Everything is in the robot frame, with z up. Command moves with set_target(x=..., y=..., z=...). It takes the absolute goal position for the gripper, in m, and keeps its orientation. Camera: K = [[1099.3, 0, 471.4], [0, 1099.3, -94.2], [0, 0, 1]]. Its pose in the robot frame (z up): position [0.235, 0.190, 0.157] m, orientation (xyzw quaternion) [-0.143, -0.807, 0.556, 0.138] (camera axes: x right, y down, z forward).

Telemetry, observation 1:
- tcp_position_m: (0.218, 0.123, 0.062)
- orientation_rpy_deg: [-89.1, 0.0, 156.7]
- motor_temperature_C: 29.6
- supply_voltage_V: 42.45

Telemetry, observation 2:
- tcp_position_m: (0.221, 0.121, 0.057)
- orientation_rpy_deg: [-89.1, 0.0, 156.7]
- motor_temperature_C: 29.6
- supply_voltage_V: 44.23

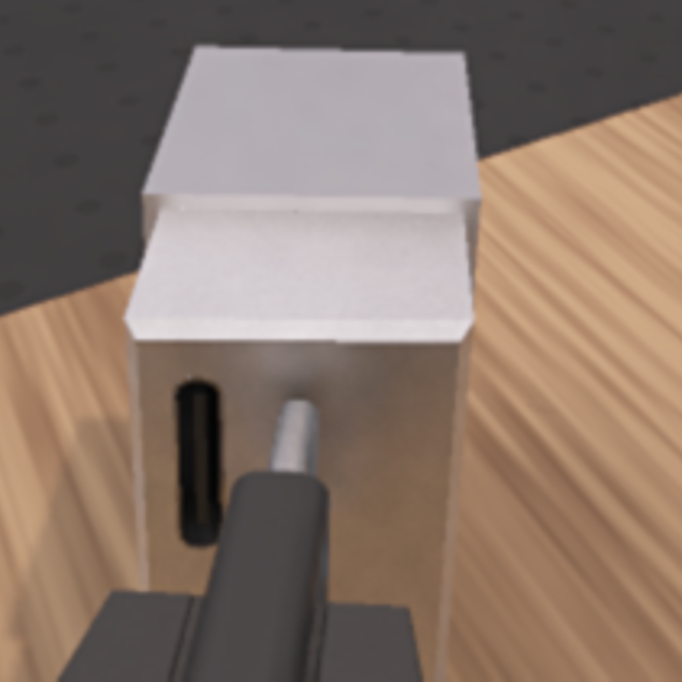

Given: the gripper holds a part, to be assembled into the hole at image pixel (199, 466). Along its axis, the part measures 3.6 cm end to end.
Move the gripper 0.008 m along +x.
set_target(x=0.229, y=0.121, z=0.057)

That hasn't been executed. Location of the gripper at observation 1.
(0.218, 0.123, 0.062)

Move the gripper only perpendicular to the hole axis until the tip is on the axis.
set_target(x=0.231, y=0.117, z=0.057)
